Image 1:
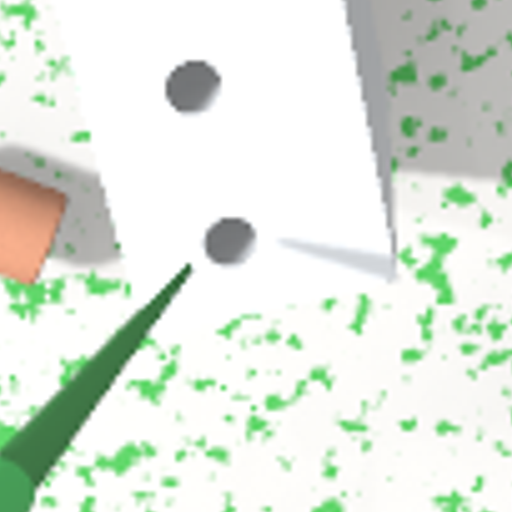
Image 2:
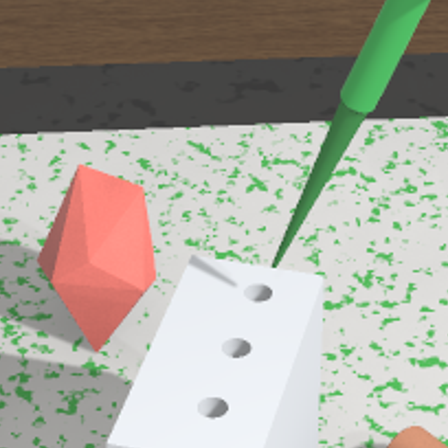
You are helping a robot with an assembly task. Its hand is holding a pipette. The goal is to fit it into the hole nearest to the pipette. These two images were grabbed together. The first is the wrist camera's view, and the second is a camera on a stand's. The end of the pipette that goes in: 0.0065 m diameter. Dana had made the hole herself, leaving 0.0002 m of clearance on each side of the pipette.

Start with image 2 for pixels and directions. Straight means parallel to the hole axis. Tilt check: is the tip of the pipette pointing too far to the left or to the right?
left
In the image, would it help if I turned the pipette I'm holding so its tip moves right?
Yes
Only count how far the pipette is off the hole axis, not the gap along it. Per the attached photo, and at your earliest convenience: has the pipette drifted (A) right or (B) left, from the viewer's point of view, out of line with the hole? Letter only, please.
A
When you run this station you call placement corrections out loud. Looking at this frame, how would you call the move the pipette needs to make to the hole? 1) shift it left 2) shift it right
1
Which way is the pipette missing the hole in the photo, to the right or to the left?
It's missing it to the right.
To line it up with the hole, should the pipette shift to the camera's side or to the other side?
the other side
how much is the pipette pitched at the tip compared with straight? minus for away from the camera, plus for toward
-6.1°
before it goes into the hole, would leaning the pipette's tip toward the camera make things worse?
no
